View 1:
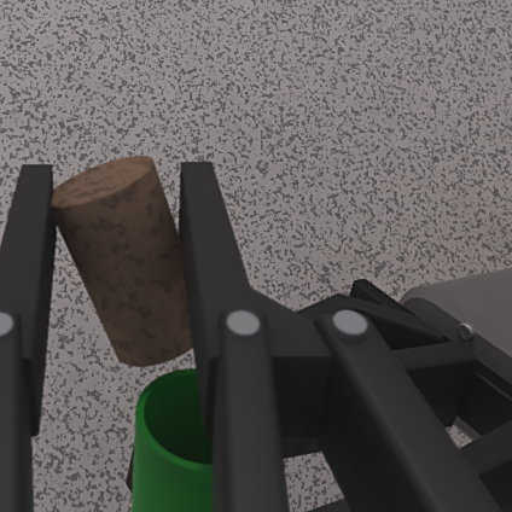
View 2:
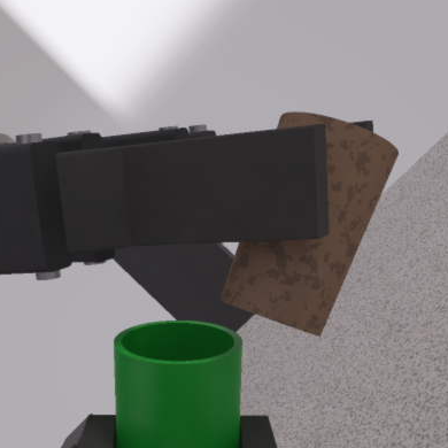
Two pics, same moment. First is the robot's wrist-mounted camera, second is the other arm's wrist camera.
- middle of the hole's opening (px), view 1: [202, 416]
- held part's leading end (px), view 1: [161, 336]
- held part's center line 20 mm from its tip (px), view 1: [127, 250]
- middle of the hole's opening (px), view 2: [177, 340]
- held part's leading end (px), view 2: [269, 318]
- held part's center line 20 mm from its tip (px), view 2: [307, 217]
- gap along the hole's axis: 5.0 mm
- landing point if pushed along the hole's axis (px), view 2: [268, 343]
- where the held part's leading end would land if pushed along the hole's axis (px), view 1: [160, 355]
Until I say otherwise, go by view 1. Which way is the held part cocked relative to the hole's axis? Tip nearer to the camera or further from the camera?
nearer
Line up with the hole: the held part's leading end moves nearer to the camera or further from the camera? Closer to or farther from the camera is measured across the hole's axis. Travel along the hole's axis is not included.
nearer
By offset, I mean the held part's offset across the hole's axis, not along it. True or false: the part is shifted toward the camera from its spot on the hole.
False
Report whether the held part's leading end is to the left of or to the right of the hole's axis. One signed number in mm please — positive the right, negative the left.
-9.0
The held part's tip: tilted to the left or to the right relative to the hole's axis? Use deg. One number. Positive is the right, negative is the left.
23
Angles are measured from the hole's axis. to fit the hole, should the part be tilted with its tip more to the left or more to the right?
left
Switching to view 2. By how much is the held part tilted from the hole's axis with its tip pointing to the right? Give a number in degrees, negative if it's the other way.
-19
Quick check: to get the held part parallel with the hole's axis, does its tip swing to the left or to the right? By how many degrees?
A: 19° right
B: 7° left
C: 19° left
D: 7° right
A
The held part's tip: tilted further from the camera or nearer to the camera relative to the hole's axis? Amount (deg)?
nearer, 16°
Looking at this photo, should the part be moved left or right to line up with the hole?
It should be moved left.
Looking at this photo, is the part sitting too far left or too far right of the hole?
It's sitting too far right.
